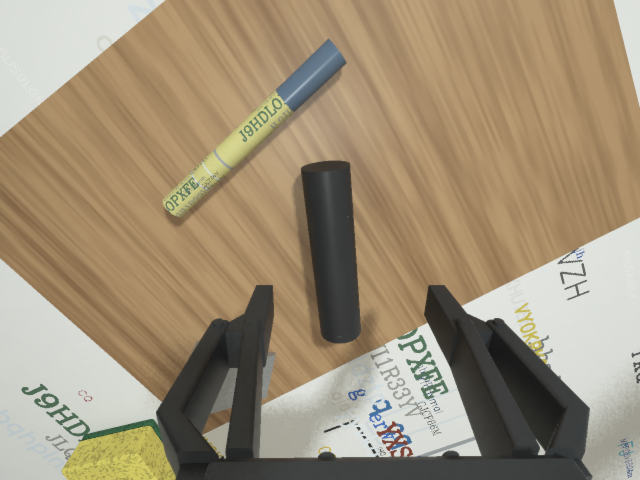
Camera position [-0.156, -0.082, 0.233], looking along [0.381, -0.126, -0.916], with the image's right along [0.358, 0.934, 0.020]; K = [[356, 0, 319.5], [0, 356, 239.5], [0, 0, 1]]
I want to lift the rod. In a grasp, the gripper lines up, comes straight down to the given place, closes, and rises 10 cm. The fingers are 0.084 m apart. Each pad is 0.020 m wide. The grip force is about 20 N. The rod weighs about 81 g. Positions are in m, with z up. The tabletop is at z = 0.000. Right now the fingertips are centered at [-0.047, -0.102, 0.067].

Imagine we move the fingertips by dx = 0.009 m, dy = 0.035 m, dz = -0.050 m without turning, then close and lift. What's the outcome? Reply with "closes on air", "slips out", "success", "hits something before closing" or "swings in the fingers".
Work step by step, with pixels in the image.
Open fingertips: [334, 252] and [458, 253]
Their height above the table: 0.017 m
Way in: a finger hits the rod at [333, 247].
Answer: hits something before closing

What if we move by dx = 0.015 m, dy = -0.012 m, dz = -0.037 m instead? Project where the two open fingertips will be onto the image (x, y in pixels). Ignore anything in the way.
[271, 292] and [398, 292]

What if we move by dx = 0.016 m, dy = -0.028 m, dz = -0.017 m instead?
[246, 320] and [381, 320]
